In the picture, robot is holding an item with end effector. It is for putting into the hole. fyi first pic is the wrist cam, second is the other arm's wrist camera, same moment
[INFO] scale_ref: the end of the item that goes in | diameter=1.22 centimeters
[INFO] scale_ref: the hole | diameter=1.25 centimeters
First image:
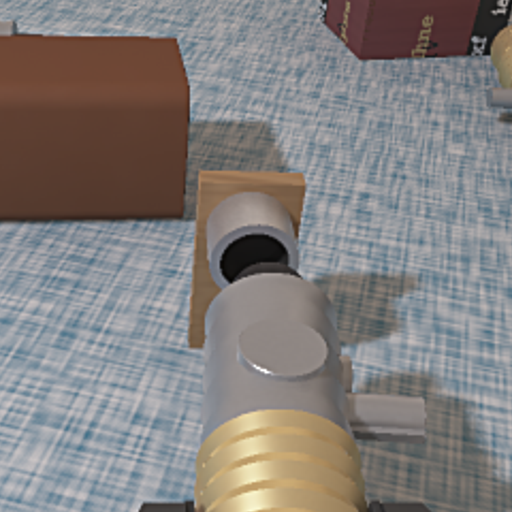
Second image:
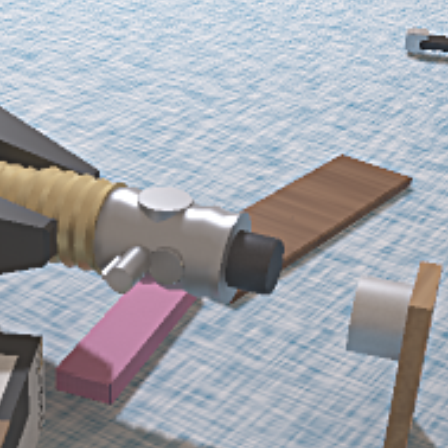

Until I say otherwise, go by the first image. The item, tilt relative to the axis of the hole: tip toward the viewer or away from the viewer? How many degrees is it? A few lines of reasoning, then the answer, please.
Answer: Tip at (268, 292)
30 mm back along its center line: (275, 427)
If it were straight, that would be at (294, 429)
The difference has a component of 4.0 px toward the viewer
At about 5.3 px/mm, that's 4.0 / 5.3 = 0.8 mm
Its back end leans asin(0.8 / 30) = 2° that way, so its tip points away from the viewer
Answer: away, 2 degrees

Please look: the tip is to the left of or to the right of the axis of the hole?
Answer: right

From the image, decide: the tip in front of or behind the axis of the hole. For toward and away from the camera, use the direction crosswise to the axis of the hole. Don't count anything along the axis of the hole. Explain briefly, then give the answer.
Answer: The first image: tip at (268, 292), hole at (254, 262)
The second image: tip at (275, 267), hole at (354, 312)
Let g be the gap along the axis, d the offset away from the first image's camera, and s the offset to the right in the first image
s ≈ 1.4 mm
In the first image it looks 4.9 mm out along the axis: 0.58 g + 0.81 d - 0.01 s = 4.9
In the second image it looks 18.0 mm out along the axis: 1.0 g - 0.02 d + 0.08 s = 18.0
Solving: g = 17.8 mm, d = -6.6 mm
Answer: in front

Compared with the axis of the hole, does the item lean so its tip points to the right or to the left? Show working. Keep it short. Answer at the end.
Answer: Tip at (268, 292)
30 mm back along its center line: (275, 427)
If it were straight, that would be at (294, 429)
The difference has a component of 18.4 px to the left
At about 7.64 px/mm, that's 18.4 / 7.64 = 2.4 mm
Its back end leans asin(2.4 / 30) = 5° that way, so its tip points to the right
Answer: right

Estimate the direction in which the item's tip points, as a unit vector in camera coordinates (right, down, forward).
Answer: [0.04, -0.62, 0.79]

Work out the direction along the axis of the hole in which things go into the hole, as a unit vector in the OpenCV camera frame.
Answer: [-0.05, -0.62, 0.78]

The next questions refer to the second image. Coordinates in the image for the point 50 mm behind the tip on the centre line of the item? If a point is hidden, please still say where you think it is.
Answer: (59, 216)

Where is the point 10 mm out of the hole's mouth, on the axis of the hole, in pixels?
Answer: (308, 303)

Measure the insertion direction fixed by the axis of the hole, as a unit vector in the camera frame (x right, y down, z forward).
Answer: [0.96, 0.20, -0.18]

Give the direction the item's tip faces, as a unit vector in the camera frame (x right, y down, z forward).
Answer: [0.94, 0.24, -0.24]

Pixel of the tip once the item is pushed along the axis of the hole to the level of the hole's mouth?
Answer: (359, 283)

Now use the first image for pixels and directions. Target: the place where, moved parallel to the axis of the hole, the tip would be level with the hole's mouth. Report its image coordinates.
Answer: (256, 230)
